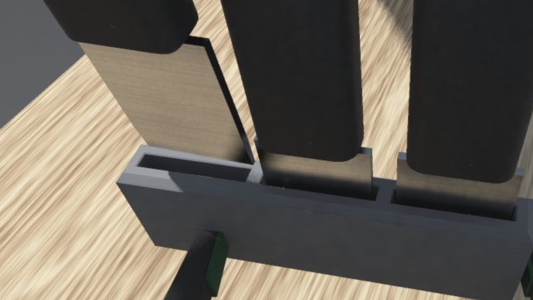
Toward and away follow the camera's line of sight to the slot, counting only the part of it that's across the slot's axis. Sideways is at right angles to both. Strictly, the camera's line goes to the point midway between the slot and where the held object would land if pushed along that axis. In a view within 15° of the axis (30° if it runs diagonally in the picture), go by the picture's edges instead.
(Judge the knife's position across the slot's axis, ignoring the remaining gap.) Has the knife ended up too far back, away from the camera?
No
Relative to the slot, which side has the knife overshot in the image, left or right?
Right
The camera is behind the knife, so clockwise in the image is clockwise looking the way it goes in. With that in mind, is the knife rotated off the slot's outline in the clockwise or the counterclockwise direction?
It's rotated off in the clockwise direction.
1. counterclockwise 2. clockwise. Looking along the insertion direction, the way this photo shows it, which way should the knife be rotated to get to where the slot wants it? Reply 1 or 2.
1
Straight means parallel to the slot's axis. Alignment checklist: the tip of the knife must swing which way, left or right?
left
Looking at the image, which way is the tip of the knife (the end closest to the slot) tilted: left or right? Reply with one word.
right
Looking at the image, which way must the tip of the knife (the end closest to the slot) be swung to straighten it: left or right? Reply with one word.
left
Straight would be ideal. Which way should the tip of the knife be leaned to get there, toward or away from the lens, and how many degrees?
Toward the lens, 5.2°
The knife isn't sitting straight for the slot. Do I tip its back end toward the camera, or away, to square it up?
Away
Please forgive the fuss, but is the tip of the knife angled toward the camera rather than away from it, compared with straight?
No
